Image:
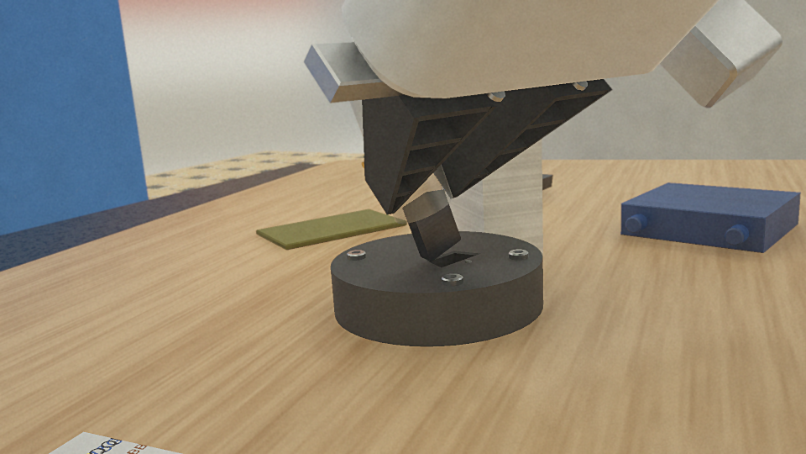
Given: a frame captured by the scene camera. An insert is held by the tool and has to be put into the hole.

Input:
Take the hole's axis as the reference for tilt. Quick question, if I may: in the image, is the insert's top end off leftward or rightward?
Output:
It is off 16° leftward.

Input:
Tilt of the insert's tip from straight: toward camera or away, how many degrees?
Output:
Away, 7°
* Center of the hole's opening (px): (450, 257)
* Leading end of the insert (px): (439, 250)
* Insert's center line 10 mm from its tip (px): (429, 223)
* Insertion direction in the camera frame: [0.06, 0.97, 0.24]
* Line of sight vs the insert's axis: 68°
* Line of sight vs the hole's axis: 73°
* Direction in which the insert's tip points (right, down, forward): [0.34, 0.88, 0.33]
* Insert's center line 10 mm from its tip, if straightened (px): (438, 220)
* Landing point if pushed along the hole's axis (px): (440, 259)
